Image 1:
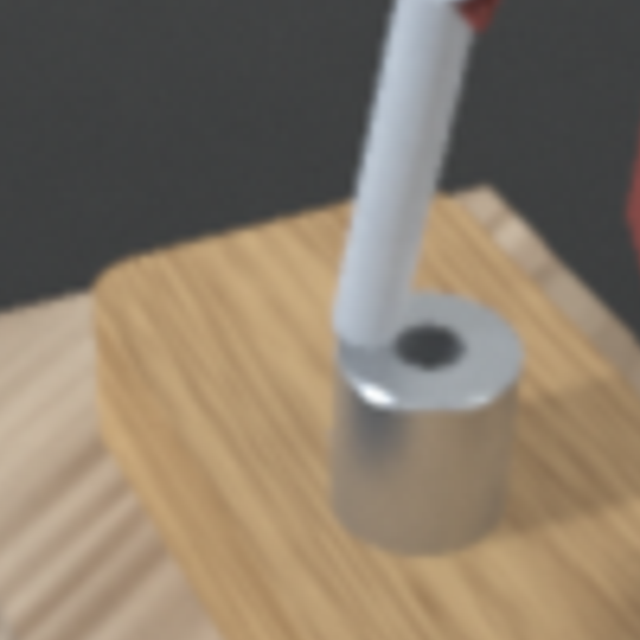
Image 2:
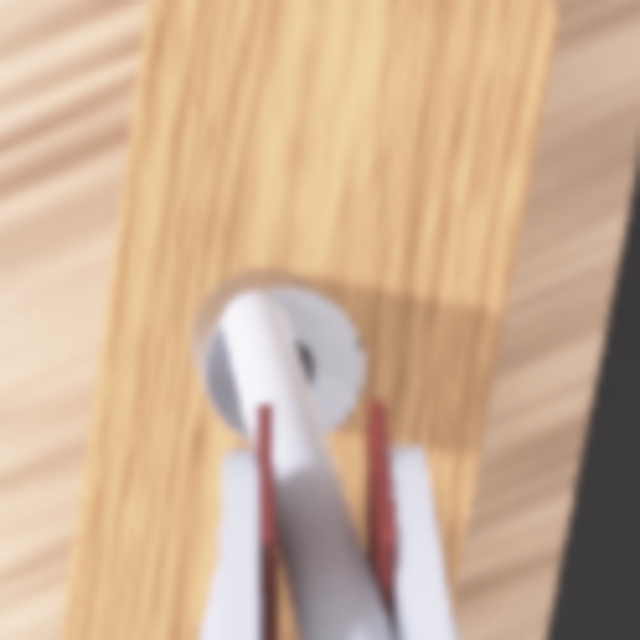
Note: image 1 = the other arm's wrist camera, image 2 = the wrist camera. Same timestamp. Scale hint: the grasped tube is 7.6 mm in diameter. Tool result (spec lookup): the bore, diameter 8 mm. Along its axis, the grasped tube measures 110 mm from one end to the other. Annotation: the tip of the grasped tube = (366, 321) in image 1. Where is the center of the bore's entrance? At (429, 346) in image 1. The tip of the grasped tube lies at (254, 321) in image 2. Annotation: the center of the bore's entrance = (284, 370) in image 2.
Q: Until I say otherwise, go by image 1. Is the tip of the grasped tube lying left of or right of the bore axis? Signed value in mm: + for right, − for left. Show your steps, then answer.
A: Tip at (366, 321), bore at (429, 346)
Gap along the axis ≈ 0.9 mm
Pushed straight in, it lands at (365, 328)
Its miss has a component of 64.7 px left
Scale that way ≈ 9.18 px/mm
Offset = 64.7 / 9.18 = 7.0 mm
Final answer: -7.0
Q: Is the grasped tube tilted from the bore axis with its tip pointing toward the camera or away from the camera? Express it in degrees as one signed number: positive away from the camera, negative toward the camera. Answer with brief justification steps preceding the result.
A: Tip at (366, 321)
30 mm back along its center line: (411, 120)
If it were straight, that would be at (377, 87)
The difference has a component of 25.7 px toward the camera
At about 5.29 px/mm, that's 25.7 / 5.29 = 4.9 mm
Its back end leans asin(4.9 / 30) = 9° that way, so its tip points away from the camera
Final answer: +9
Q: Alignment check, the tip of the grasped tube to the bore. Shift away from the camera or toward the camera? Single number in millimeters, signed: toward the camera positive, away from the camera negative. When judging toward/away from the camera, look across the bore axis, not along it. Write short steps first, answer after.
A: Image 1: tip at (366, 321), bore at (429, 346)
Image 2: tip at (254, 321), bore at (284, 370)
Let g be the gap along the axis, d the offset away from image 1's camera, and s the offset to the right in image 1
s ≈ -7.0 mm
In image 1 it looks 2.3 mm out along the axis: 0.78 g + 0.63 d + 0.01 s = 2.3
In image 2 it looks 0.4 mm across the axis (right is positive): 0.96 d + 0.3 s = 0.4
Solving: g = 0.9 mm, d = 2.6 mm
Final answer: +2.6
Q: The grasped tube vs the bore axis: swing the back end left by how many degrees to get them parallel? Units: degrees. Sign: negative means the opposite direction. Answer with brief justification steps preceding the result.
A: Tip at (366, 321)
30 mm back along its center line: (411, 120)
If it were straight, that would be at (377, 87)
The difference has a component of 36.5 px right
At about 9.98 px/mm, that's 36.5 / 9.98 = 3.7 mm
Its back end leans asin(3.7 / 30) = 7° that way, so its tip points left
Final answer: +7
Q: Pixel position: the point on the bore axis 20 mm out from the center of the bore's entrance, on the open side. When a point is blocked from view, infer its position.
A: (440, 195)
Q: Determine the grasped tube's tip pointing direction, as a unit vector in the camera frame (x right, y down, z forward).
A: [-0.08, 0.77, 0.63]
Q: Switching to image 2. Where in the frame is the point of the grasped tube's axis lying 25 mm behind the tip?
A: (277, 400)
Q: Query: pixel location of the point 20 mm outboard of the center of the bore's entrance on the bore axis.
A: (306, 402)
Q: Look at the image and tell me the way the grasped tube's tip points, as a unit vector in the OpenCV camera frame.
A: [-0.13, -0.40, 0.91]
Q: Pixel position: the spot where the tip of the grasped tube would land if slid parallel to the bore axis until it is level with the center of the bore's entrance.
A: (254, 319)
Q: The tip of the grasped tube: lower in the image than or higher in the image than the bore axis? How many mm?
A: 6.5 mm higher
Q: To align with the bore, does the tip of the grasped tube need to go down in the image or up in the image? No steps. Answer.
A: down
